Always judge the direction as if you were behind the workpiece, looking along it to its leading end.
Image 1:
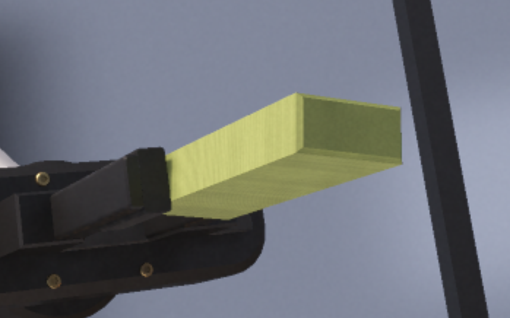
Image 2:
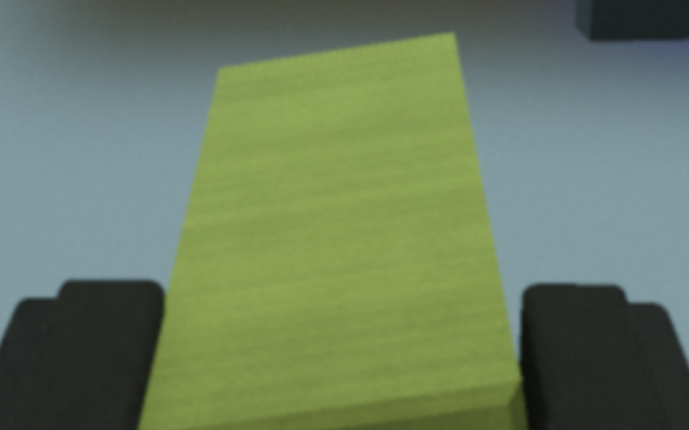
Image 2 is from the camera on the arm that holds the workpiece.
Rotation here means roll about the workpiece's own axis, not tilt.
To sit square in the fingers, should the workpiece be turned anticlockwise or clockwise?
Clockwise
